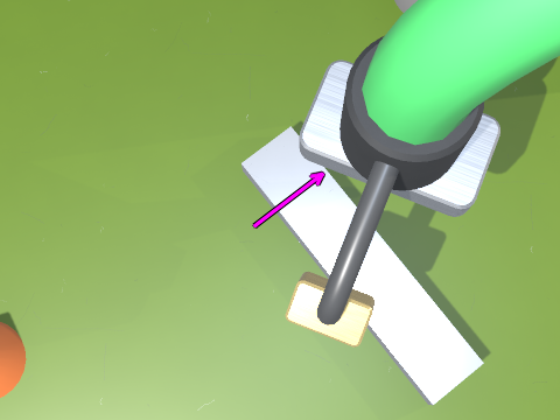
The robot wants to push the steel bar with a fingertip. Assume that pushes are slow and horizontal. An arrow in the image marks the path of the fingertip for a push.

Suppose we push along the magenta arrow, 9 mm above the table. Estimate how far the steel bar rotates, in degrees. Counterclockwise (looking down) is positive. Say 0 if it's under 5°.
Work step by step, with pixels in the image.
The push goes from (255, 225) to (322, 174).
In the image, it goes mostly right.
The center of mass is at (358, 263).
The push's line passes above the center of mass.
Pushing right, above the center of mass, turns it clockwise.
Answer: -22
